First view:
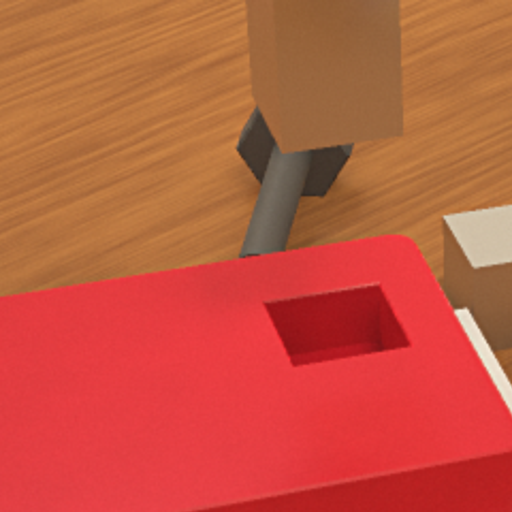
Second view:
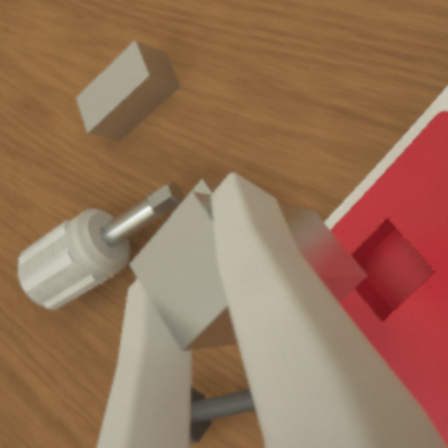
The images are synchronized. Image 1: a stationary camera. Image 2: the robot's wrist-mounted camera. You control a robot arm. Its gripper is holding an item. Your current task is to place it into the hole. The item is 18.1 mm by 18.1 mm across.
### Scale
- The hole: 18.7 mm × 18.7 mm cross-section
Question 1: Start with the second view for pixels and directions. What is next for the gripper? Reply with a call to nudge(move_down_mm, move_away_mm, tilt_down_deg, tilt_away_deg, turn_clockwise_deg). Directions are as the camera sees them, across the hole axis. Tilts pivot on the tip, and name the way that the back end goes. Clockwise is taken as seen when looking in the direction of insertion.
nudge(0.0, 0.2, 0, 0, 0)
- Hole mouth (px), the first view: (337, 323)
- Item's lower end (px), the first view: (326, 115)
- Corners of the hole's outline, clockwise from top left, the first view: (264, 301), (378, 282), (411, 345), (294, 365)
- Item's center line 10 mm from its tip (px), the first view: (324, 54)
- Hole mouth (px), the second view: (384, 269)
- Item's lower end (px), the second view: (310, 272)
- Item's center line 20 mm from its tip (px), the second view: (253, 272)
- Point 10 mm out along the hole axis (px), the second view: (367, 270)
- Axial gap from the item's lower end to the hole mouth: 36.8 mm
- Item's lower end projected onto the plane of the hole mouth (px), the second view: (385, 270)
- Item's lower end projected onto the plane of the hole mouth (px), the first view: (336, 323)
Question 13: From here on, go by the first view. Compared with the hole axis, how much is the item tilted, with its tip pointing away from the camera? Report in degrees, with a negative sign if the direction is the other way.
0.0
